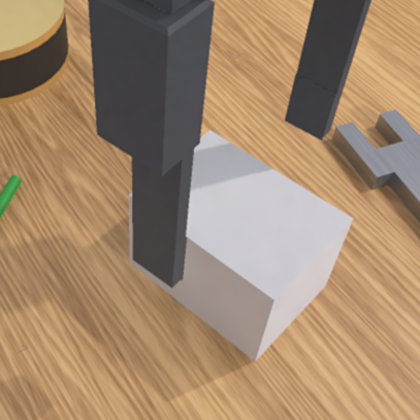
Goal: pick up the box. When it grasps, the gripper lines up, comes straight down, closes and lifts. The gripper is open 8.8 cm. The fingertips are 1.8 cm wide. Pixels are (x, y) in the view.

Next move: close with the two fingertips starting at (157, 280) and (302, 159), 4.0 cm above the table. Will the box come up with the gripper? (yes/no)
yes
